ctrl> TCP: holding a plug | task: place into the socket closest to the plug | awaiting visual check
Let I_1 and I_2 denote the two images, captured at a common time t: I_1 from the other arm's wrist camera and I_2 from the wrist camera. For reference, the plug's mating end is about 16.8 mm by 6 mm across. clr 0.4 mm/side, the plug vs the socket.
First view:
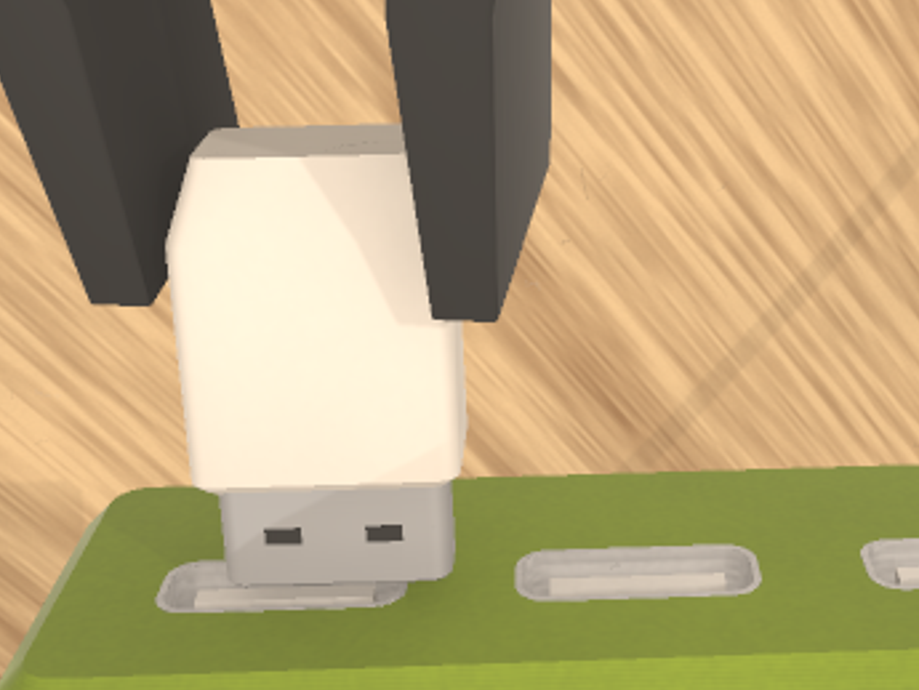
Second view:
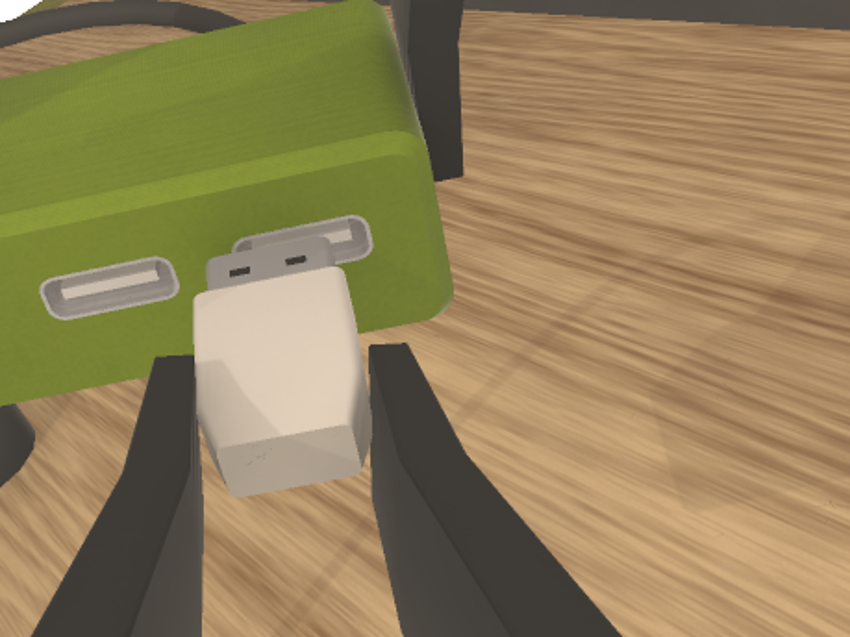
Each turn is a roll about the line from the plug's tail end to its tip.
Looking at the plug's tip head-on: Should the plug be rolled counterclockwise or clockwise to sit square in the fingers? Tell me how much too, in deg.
10 degrees counterclockwise
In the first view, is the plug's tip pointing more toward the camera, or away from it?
away
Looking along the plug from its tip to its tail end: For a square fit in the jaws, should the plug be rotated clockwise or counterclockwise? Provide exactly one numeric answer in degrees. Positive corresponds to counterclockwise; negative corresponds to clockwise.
+10
